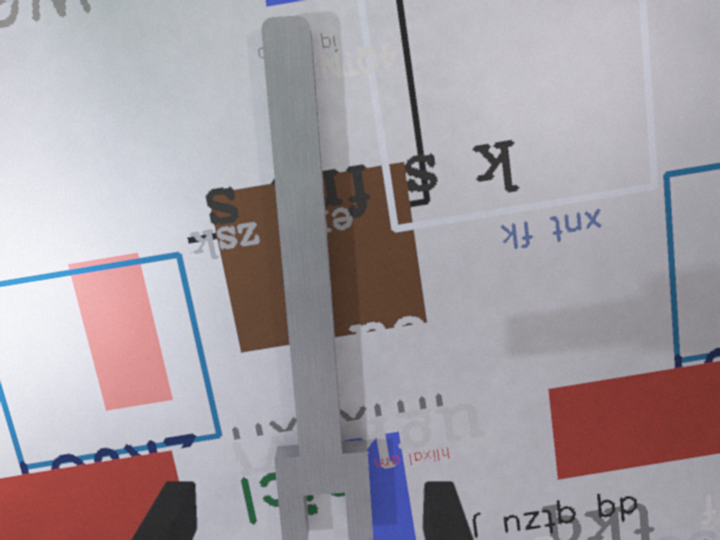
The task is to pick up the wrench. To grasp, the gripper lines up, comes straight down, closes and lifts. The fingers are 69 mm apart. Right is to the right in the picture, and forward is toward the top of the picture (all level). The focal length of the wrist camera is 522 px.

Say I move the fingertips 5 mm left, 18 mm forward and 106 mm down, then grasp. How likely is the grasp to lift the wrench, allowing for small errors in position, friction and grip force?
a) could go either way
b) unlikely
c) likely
c

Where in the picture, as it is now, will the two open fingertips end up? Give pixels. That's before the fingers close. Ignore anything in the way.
(246, 341) and (383, 342)

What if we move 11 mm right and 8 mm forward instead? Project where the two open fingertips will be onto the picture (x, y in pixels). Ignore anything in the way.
(233, 478) and (459, 478)
